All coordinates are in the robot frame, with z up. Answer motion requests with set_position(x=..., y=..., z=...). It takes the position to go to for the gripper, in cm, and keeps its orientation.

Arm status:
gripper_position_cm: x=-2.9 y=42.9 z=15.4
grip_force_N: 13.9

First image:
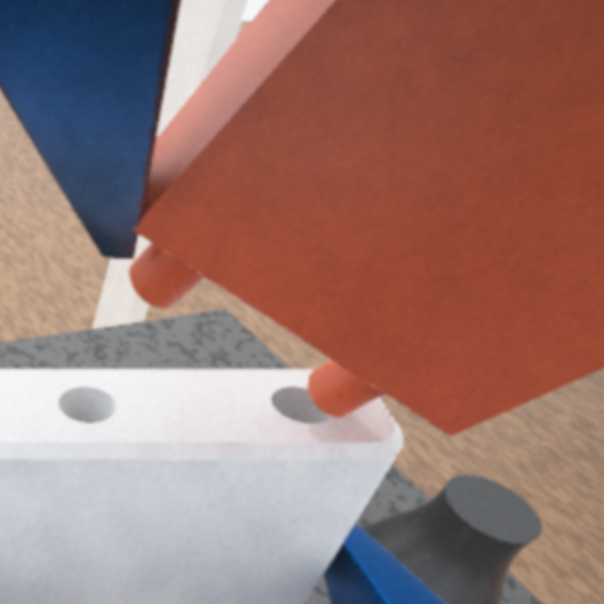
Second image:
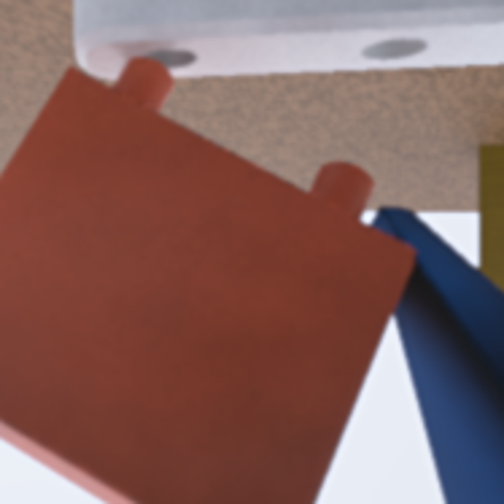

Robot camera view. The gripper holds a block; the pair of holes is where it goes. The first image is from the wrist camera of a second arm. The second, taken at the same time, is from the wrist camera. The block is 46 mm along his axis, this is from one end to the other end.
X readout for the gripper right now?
-2.9
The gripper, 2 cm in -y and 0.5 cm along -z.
set_position(x=-2.9, y=40.9, z=14.9)
